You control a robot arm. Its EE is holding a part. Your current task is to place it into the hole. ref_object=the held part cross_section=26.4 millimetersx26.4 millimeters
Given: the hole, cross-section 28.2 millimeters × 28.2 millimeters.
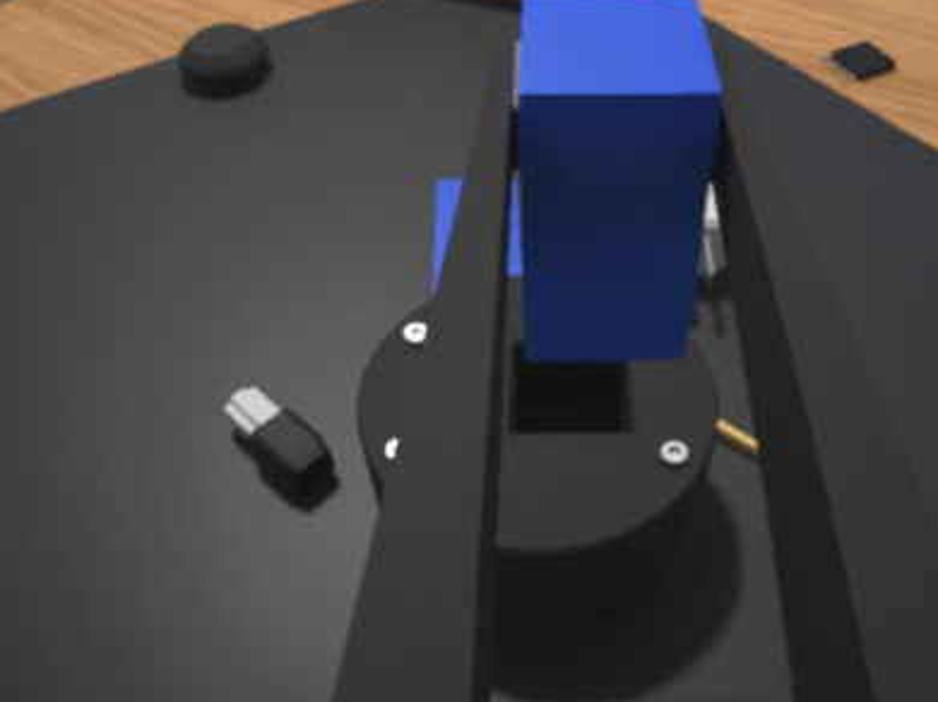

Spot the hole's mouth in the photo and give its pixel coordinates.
(571, 385)

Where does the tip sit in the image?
(602, 302)

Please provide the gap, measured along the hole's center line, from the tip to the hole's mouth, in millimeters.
60.9 mm

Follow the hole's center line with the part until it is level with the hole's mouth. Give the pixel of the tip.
(591, 484)

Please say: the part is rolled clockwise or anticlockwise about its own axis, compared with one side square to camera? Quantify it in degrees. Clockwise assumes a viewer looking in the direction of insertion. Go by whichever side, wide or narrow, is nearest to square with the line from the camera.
anticlockwise, 5°

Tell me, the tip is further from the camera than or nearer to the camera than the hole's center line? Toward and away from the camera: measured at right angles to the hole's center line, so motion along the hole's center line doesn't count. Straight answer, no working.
nearer

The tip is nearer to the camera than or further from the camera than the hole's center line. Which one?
nearer
